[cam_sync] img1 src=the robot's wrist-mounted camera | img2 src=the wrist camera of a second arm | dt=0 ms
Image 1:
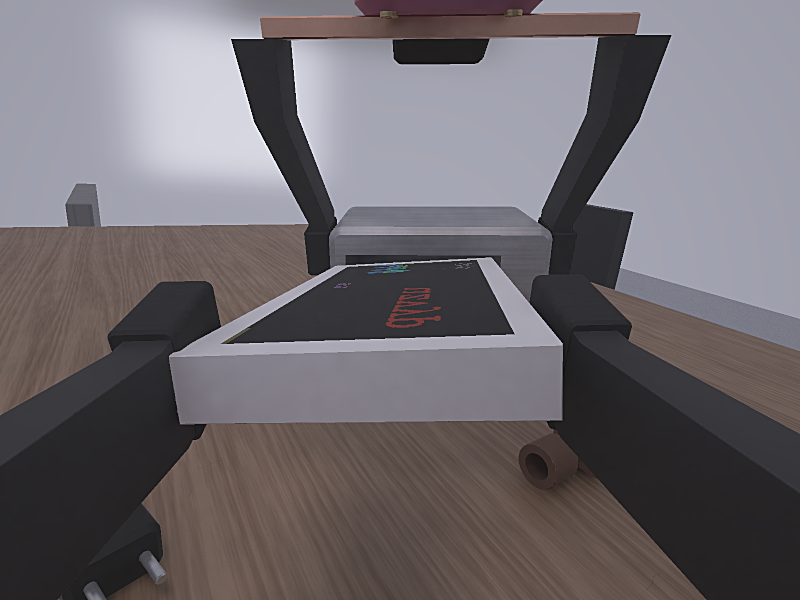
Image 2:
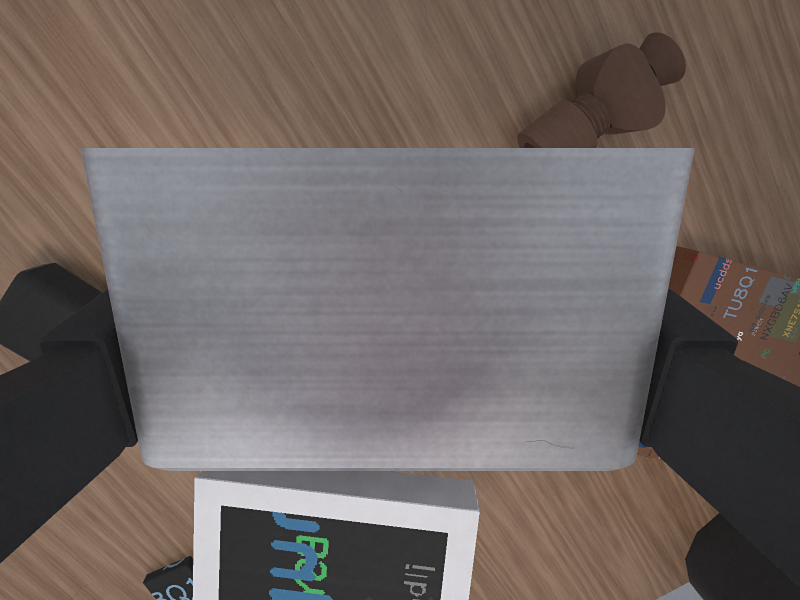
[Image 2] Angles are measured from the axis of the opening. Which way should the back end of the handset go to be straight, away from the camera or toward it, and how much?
Away from the camera, 8 degrees.
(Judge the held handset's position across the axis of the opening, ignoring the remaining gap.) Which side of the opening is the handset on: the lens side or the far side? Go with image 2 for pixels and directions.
the lens side
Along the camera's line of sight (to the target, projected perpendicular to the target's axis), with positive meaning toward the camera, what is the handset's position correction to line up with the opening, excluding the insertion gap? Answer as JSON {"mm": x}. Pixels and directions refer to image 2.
{"mm": -2}
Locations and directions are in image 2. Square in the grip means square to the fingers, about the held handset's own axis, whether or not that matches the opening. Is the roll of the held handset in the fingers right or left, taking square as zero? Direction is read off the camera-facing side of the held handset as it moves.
left
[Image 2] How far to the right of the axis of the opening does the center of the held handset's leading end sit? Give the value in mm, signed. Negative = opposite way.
-4
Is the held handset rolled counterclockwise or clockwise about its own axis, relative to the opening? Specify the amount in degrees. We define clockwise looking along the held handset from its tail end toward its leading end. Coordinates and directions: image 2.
4° counterclockwise
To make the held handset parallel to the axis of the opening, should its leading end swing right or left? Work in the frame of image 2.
left
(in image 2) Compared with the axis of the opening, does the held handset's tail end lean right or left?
left
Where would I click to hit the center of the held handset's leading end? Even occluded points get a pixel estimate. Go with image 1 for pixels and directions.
(412, 276)
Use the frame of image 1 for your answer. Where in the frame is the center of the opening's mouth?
(422, 273)
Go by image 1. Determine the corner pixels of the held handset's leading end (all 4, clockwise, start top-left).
(336, 265), (491, 257), (492, 287), (338, 294)
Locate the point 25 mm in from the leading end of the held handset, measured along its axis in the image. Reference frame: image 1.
(406, 289)
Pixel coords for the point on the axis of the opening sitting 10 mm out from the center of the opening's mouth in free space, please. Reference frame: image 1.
(423, 281)
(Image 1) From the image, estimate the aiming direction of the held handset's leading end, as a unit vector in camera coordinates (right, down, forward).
[0.11, -0.20, 0.97]
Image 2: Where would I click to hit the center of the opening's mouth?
(357, 422)
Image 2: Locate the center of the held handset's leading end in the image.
(339, 478)
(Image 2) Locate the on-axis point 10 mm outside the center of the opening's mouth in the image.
(359, 466)
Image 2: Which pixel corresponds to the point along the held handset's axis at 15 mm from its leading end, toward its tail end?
(335, 548)
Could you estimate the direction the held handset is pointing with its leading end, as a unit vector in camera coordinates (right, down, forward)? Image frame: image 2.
[0.08, -0.98, -0.16]
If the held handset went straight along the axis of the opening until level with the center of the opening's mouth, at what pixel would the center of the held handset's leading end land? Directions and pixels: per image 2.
(337, 428)
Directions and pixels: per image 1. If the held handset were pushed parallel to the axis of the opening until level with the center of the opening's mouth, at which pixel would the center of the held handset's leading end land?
(412, 267)
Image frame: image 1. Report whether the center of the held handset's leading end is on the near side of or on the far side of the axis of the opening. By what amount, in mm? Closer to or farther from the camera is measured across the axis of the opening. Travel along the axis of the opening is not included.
2 mm to the near side
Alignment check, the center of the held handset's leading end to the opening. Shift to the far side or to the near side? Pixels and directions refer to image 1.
far side
